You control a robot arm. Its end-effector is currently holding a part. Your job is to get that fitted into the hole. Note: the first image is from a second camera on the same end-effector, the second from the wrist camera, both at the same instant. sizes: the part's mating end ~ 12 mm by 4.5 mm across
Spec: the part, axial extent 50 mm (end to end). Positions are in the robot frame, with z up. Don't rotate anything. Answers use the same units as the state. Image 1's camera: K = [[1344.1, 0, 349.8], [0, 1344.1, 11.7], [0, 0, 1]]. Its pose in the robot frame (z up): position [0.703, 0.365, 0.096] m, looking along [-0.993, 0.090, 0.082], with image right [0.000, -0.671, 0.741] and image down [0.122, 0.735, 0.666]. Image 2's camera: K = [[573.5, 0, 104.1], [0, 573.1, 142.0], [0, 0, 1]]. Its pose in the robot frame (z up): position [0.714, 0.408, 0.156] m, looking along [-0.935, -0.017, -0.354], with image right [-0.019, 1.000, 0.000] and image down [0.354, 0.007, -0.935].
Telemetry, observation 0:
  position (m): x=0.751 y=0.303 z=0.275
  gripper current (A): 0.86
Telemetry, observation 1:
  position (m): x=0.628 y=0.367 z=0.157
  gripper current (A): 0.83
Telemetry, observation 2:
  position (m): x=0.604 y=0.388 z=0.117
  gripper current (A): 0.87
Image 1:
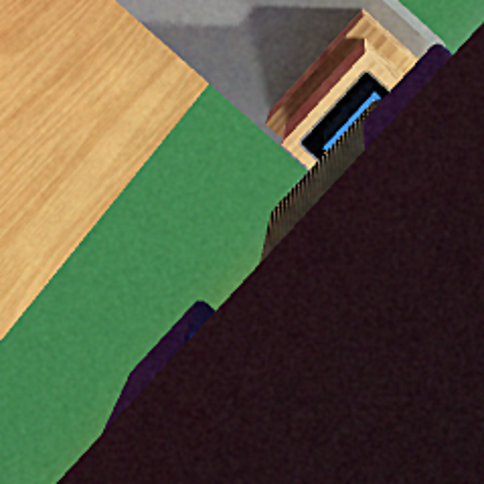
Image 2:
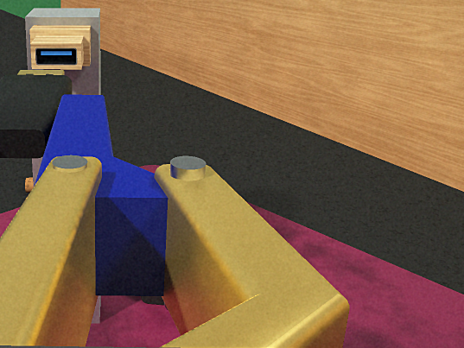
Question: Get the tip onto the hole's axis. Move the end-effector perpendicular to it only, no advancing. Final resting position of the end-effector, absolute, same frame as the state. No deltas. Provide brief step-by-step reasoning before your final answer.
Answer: Now at x=0.604 y=0.388 z=0.117
Move by x=0.000 y=0.001 z=0.001
x: 0.604 + 0.000 = 0.604
y: 0.388 + 0.001 = 0.389
z: 0.117 + 0.001 = 0.118
Answer: x=0.604 y=0.389 z=0.118
